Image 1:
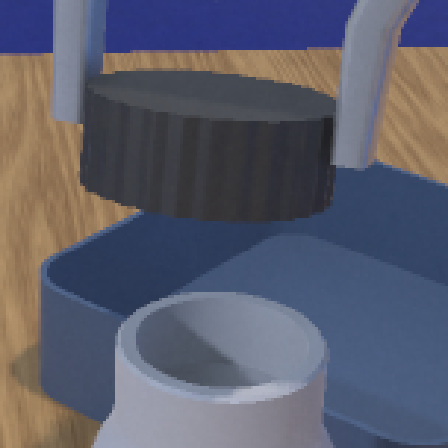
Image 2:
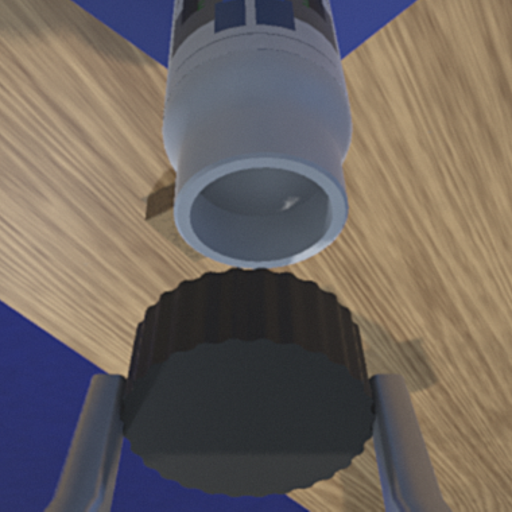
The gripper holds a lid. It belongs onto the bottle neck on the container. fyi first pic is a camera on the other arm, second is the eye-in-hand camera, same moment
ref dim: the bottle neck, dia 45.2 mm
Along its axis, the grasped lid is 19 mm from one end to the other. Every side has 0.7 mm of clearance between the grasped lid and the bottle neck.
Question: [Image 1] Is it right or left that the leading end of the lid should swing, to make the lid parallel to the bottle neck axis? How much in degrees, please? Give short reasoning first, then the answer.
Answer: Leading end at [205, 188]
10 mm back along its center line: [210, 139]
If it were straight, that would be at [207, 142]
The difference has a component of 2.1 px right
At about 5.05 px/mm, that's 2.1 / 5.05 = 0.4 mm
Its back end leans asin(0.4 / 10) = 2° that way, so its leading end points left
Final answer: 2 degrees right
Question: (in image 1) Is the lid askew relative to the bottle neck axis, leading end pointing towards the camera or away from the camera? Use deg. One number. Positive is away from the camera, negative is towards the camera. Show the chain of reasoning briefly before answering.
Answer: Leading end at [205, 188]
10 mm back along its center line: [210, 139]
If it were straight, that would be at [207, 142]
The difference has a component of 4.1 px away from the camera
At about 2.04 px/mm, that's 4.1 / 2.04 = 2.0 mm
Its back end leans asin(2.0 / 10) = 12° that way, so its leading end points towards the camera
Final answer: -12
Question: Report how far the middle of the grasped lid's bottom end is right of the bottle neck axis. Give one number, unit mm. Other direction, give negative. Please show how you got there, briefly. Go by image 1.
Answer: Leading end at [205, 188], bottle neck at [222, 341]
Gap along the axis ≈ 36.6 mm
Pushed straight on, it lands at [197, 344]
Its miss has a component of 24.7 px left
Scale that way ≈ 4.73 px/mm
Offset = 24.7 / 4.73 = 5.2 mm
Final answer: -5.2
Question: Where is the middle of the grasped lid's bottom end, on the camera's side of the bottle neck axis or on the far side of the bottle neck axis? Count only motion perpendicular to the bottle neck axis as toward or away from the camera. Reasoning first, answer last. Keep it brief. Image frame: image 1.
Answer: Image 1: leading end at [205, 188], bottle neck at [222, 341]
Image 2: leading end at [247, 352], bottle neck at [261, 218]
Let g be the gap along the axis, d the offset away from image 1's camera, and s the offset to the right in image 1
s ≈ -5.2 mm
In image 1 it looks 30.3 mm out along the axis: 0.86 g + 0.51 d = 30.3
In image 2 it looks 29.9 mm out along the axis: 0.76 g - 0.63 d - 0.17 s = 29.9
Solving: g = 36.5 mm, d = -2.1 mm
Final answer: camera's side
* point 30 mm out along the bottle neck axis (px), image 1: [229, 214]
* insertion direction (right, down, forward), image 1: [-0.03, 0.88, 0.47]
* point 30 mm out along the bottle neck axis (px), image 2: [266, 318]
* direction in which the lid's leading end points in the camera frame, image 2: [0.00, -0.57, 0.82]
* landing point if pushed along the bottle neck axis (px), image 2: [244, 227]
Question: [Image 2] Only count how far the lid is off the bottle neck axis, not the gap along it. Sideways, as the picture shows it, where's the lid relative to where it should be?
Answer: Too far left
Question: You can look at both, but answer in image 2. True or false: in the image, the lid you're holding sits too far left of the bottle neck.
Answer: True
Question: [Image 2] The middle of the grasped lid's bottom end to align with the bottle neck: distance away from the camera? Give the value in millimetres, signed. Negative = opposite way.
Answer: -3.5
